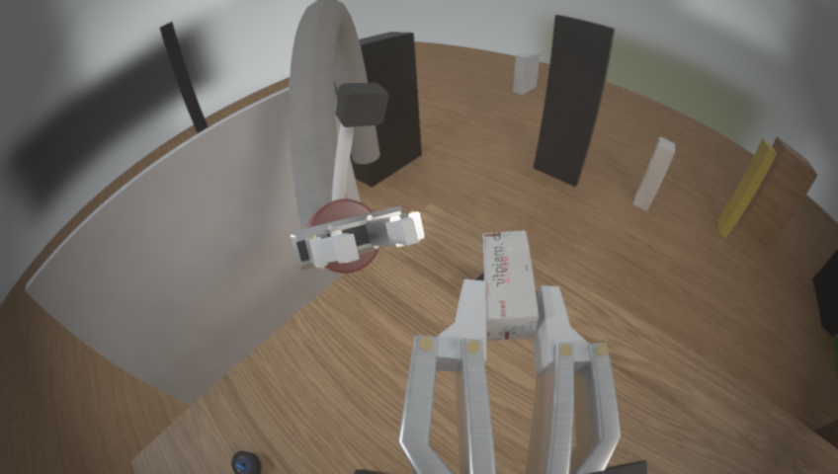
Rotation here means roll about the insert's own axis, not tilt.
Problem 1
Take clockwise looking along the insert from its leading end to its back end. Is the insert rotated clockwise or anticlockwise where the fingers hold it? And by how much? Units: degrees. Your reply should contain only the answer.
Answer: Clockwise, 14°
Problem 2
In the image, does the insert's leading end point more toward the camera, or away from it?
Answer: Away
